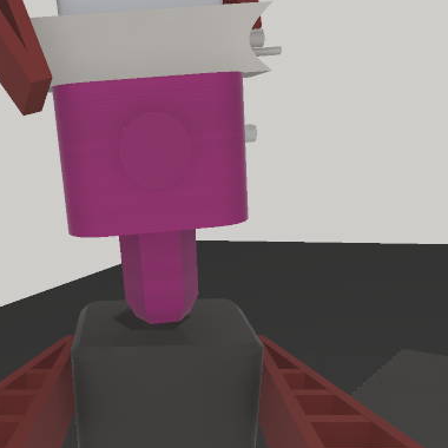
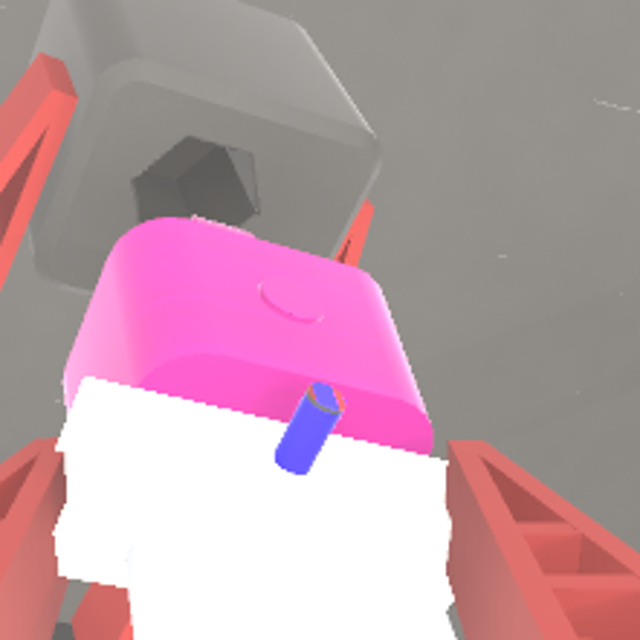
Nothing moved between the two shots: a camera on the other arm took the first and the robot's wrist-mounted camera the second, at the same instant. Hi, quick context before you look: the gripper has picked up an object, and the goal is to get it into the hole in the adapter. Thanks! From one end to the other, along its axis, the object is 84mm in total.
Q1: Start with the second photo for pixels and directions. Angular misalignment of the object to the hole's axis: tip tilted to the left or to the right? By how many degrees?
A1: 4 degrees right

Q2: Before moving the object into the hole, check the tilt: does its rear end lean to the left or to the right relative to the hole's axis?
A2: Left

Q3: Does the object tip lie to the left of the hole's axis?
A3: Yes

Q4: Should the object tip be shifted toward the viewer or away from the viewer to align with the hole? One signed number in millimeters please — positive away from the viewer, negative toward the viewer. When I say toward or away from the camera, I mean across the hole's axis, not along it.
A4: -7

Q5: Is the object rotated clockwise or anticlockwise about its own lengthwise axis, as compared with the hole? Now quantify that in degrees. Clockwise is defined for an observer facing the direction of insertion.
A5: 1 degree anticlockwise

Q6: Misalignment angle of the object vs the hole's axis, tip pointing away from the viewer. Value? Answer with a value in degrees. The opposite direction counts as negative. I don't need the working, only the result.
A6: 2

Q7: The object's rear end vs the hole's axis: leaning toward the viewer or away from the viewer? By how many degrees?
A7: 2 degrees toward

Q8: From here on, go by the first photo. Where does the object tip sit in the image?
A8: [163, 314]

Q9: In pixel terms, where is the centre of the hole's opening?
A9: [151, 317]

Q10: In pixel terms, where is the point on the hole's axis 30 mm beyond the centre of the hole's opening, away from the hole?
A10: [150, 198]

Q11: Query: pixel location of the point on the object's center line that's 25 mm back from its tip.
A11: [155, 210]

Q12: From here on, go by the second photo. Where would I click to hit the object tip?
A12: [200, 255]

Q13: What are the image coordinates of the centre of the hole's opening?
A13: [197, 198]

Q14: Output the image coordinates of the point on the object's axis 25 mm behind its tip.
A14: [225, 354]

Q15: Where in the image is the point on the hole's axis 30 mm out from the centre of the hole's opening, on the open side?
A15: [244, 315]

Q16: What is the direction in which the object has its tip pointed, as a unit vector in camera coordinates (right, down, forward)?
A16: [-0.14, -0.63, 0.76]

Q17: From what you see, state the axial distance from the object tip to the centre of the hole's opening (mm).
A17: 3

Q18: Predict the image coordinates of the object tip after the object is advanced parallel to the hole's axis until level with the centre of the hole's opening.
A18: [196, 243]

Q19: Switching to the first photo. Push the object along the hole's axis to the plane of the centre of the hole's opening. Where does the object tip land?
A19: [163, 326]

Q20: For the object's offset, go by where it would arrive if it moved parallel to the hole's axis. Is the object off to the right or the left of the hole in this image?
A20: The right

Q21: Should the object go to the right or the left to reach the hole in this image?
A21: The left
